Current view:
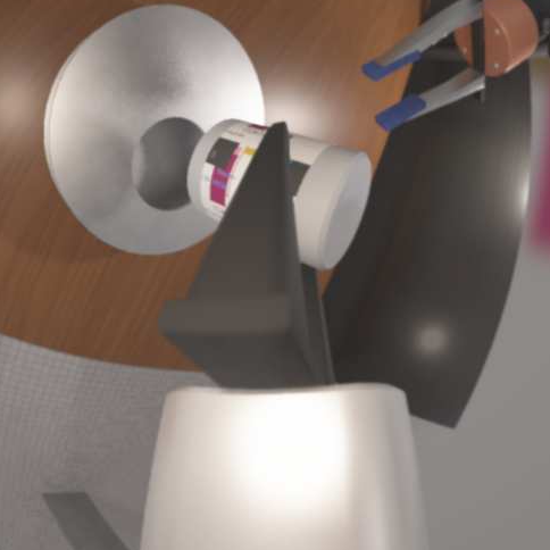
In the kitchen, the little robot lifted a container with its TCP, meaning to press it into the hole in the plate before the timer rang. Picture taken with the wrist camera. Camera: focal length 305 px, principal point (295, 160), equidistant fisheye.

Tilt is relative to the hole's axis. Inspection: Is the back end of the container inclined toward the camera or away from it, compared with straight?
The back end is inclined 9° away from the camera.
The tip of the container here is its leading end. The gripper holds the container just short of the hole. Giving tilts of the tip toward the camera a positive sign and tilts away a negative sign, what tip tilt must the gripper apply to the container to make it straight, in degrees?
-9°
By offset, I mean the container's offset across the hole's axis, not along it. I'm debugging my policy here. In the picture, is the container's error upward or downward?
Upward
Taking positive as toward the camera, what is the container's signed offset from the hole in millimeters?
-7 mm
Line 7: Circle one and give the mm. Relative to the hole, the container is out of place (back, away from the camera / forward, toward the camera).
Back, away from the camera, 7 mm
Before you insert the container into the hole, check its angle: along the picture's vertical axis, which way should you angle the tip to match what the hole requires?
Down
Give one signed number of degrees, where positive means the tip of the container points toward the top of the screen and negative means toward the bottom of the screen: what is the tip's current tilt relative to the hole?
4
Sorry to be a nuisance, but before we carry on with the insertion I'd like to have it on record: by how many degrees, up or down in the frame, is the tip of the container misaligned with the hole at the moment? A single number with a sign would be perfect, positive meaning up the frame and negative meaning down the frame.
+4°
